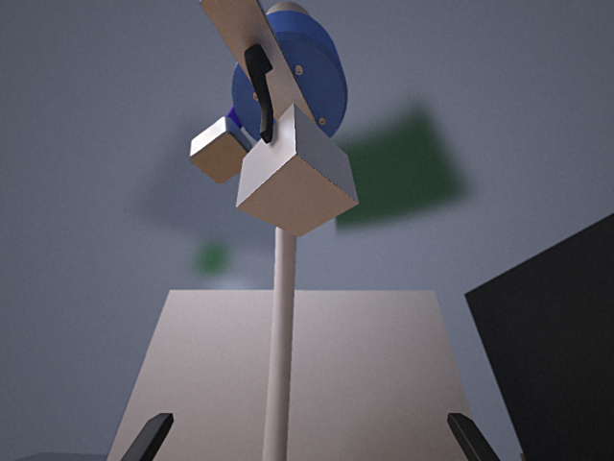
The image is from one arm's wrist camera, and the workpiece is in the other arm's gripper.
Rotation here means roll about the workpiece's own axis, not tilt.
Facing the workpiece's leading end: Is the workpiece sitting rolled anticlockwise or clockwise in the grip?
anticlockwise

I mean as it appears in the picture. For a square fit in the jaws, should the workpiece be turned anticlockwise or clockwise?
clockwise

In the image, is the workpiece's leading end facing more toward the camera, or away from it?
toward
